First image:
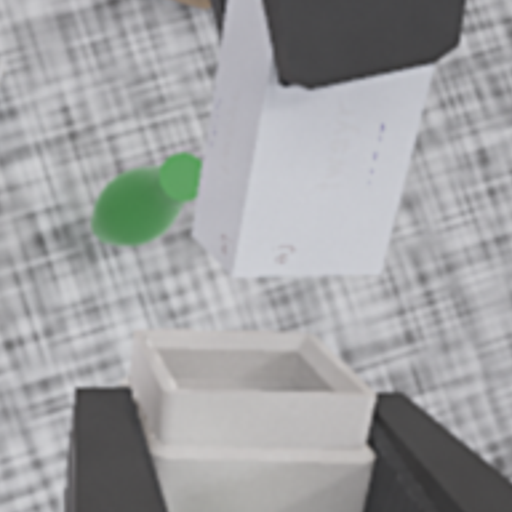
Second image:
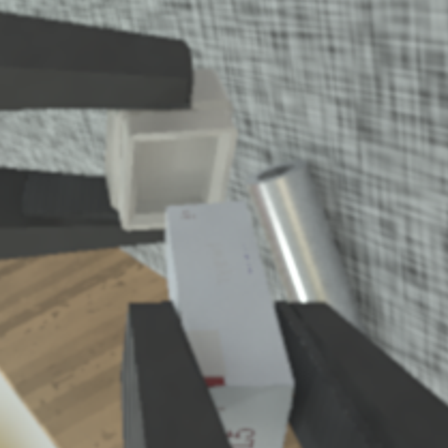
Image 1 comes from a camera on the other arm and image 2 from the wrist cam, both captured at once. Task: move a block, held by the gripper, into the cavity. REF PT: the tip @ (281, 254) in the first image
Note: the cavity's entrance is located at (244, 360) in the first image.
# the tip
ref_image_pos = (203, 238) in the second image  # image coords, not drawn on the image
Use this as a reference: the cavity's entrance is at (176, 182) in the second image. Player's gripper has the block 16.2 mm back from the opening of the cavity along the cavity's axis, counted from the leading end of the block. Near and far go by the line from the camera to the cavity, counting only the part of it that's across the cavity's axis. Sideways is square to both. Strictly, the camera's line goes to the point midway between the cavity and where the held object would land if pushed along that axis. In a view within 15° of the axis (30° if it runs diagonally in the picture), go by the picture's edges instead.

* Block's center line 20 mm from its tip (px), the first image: (307, 123)
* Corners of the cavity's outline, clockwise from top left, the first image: (156, 336), (299, 339), (345, 387), (183, 384)
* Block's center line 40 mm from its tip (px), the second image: (230, 380)
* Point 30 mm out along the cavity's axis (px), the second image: (204, 268)
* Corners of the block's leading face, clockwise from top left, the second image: (165, 206), (244, 200), (239, 269), (166, 273)
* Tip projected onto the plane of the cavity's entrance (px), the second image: (188, 194)
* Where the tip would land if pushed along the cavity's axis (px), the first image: (265, 352)
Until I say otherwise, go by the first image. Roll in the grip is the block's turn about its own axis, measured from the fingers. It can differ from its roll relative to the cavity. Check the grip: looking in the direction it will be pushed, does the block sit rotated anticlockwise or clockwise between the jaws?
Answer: It sits rotated anticlockwise between the jaws.
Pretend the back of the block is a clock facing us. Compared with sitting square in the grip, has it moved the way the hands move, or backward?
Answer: It has moved backward, 10°.
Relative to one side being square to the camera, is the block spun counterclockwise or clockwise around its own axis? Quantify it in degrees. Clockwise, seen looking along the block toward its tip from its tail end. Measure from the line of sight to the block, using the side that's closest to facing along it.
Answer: Counterclockwise, 28 degrees
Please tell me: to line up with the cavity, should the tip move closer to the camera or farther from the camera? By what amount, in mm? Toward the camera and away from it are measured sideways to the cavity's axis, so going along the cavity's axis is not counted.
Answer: Closer, 4.8 mm
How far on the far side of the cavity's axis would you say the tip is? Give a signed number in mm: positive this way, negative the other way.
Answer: 4.8
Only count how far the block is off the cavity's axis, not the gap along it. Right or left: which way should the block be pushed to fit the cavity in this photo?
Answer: It should be pushed to the left.
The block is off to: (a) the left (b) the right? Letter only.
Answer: b
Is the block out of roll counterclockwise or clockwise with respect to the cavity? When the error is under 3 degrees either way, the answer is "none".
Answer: Counterclockwise
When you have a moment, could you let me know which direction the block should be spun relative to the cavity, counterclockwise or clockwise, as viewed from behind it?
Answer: Clockwise
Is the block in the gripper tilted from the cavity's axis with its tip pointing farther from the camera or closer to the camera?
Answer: Farther
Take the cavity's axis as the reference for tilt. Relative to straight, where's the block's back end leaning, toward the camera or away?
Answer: It's leaning toward the camera.
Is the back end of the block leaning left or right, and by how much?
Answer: Right, 2°
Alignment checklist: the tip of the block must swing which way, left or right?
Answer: right
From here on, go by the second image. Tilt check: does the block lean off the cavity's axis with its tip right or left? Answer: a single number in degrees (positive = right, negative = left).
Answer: 5
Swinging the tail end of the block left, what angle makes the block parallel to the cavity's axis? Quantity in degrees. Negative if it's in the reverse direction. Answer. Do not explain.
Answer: -5
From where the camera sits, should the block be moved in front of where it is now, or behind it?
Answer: in front
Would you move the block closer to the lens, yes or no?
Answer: Yes
